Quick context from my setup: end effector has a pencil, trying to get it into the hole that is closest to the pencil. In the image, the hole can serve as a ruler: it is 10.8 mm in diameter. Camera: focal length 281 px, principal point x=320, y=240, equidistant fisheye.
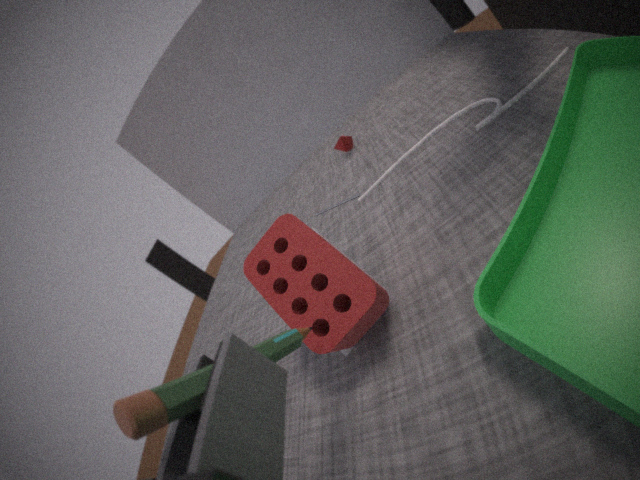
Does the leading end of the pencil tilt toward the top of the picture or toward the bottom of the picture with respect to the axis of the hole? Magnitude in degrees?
13 deg up

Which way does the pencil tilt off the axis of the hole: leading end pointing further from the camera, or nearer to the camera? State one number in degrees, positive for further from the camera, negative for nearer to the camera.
1

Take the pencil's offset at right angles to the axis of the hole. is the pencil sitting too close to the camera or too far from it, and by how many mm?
too far from the camera, 2 mm

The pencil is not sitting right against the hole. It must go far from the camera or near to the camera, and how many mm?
Near to the camera, by 2 mm.

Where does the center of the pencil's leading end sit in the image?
x=311, y=327

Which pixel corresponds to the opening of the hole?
x=320, y=327

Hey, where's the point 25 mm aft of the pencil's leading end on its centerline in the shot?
x=290, y=340

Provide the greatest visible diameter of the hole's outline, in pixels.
19

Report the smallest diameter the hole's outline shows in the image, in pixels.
18

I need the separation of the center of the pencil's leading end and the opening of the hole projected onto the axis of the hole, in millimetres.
8

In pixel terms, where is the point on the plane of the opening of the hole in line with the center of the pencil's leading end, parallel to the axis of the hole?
x=317, y=328
